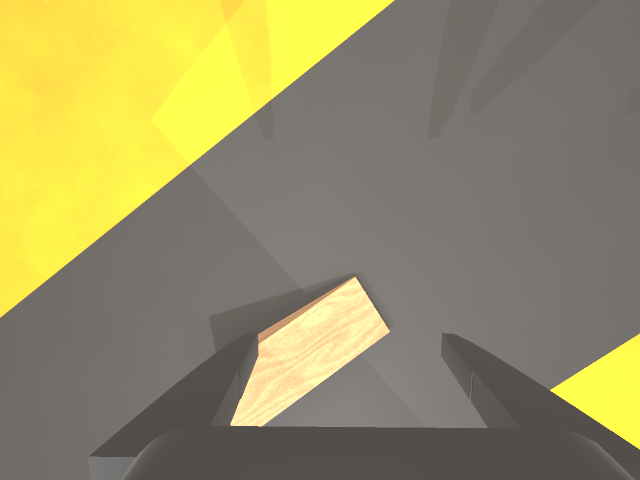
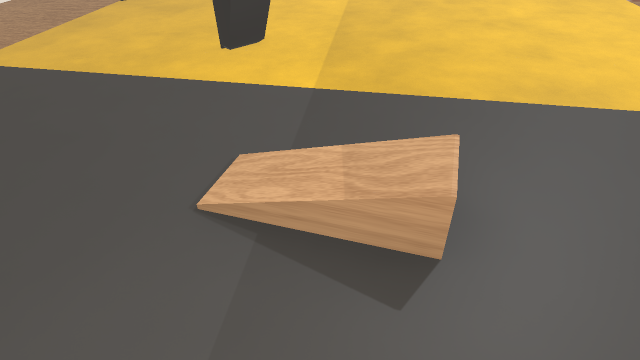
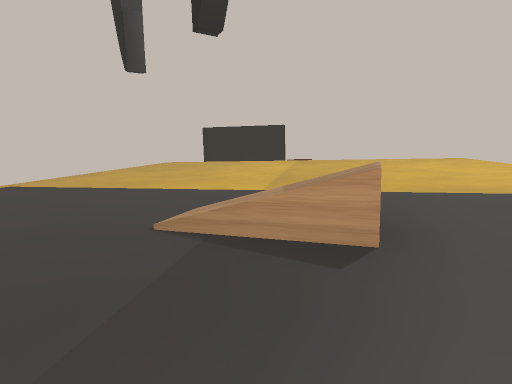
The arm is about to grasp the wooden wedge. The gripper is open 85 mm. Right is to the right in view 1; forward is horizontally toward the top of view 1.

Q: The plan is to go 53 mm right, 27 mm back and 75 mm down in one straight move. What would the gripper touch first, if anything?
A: Nothing
